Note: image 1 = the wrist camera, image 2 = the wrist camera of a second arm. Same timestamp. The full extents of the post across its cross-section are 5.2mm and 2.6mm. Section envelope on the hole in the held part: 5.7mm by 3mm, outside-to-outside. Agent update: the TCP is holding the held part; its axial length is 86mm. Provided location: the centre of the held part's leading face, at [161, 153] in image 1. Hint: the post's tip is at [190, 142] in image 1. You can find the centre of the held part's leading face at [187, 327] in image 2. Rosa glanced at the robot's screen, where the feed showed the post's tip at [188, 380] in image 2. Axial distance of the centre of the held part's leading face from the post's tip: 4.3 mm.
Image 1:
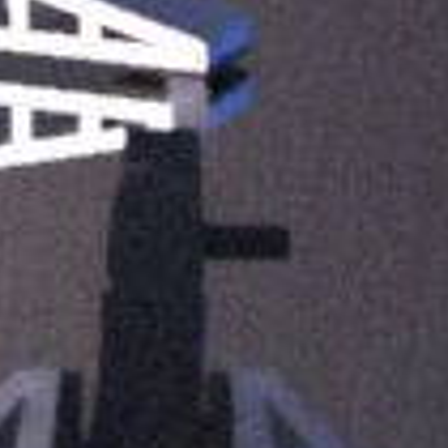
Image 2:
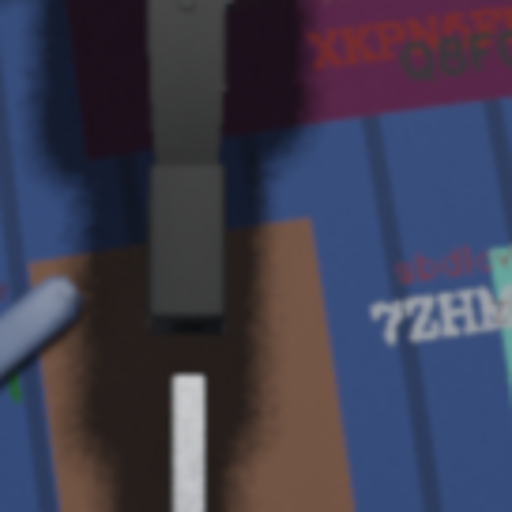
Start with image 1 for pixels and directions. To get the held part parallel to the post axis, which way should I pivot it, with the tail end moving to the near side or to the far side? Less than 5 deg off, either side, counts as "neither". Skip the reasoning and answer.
neither

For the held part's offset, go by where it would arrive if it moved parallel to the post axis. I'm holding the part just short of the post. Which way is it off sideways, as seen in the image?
Left.

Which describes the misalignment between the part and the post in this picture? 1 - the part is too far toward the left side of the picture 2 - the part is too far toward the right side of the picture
1

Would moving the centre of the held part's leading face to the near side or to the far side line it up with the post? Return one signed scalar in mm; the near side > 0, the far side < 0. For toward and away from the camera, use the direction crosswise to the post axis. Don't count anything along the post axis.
-0.3

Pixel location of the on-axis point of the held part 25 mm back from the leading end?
[157, 229]

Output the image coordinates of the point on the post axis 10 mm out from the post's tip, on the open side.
[192, 169]

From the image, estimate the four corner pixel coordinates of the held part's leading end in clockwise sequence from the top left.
[123, 126], [200, 128], [198, 179], [123, 177]

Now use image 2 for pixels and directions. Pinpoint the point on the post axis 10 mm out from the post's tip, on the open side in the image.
[188, 276]

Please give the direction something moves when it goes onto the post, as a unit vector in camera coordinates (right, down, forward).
[0.00, 1.00, -0.07]

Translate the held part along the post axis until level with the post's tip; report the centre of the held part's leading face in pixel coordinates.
[187, 373]

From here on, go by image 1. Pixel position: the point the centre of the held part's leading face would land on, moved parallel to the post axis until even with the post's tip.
[161, 141]
